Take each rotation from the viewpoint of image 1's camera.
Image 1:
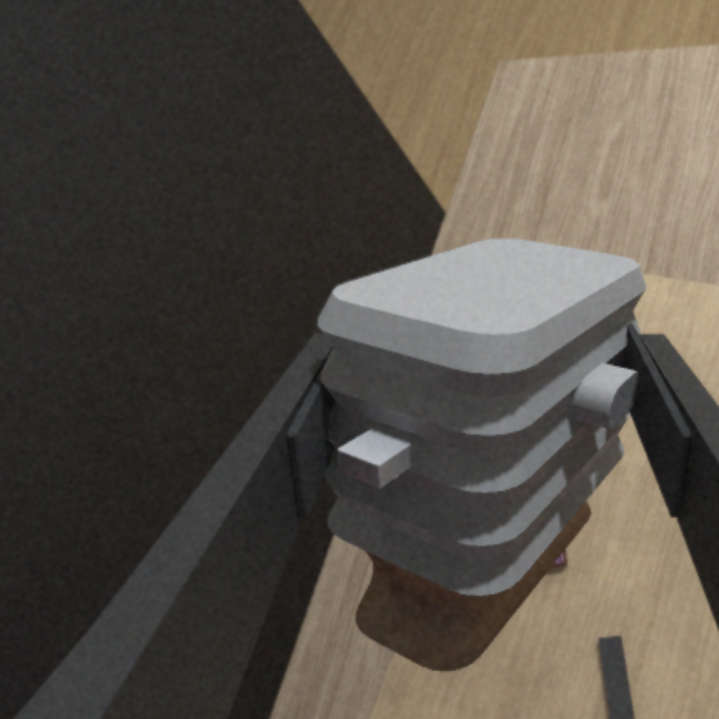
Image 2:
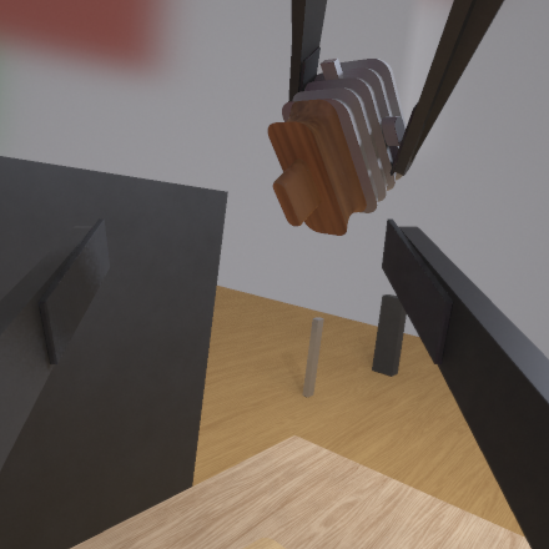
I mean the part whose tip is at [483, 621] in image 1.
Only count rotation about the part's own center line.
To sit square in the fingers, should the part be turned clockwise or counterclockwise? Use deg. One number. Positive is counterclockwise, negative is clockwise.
+31

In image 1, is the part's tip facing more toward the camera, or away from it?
Away

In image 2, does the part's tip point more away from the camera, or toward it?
Toward

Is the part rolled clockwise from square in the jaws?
Yes
